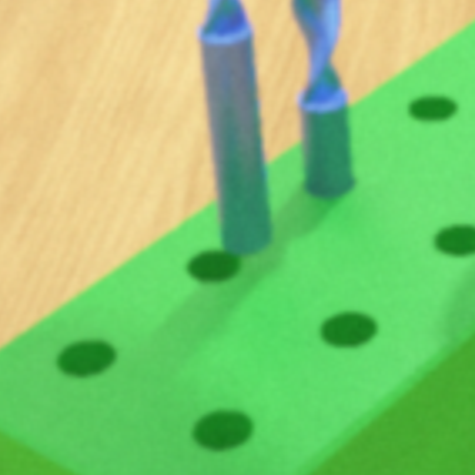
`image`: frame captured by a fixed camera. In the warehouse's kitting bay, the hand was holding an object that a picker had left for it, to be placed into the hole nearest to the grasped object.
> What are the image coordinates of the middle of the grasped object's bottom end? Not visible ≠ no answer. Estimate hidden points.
[247, 242]
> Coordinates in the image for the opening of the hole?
[214, 265]
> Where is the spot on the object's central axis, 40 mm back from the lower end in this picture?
[224, 25]
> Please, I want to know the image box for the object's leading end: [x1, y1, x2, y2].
[226, 230, 268, 255]
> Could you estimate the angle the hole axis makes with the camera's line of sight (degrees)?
53°
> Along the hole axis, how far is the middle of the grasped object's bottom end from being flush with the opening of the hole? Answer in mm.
3.7 mm
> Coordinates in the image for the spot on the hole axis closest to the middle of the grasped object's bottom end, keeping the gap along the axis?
[212, 246]
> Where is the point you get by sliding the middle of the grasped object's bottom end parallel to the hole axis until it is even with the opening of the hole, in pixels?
[249, 261]
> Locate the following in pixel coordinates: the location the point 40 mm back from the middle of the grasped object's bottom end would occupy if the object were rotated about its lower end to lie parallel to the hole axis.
[224, 25]
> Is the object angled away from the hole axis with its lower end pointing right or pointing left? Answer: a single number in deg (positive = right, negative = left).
0
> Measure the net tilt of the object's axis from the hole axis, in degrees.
0°
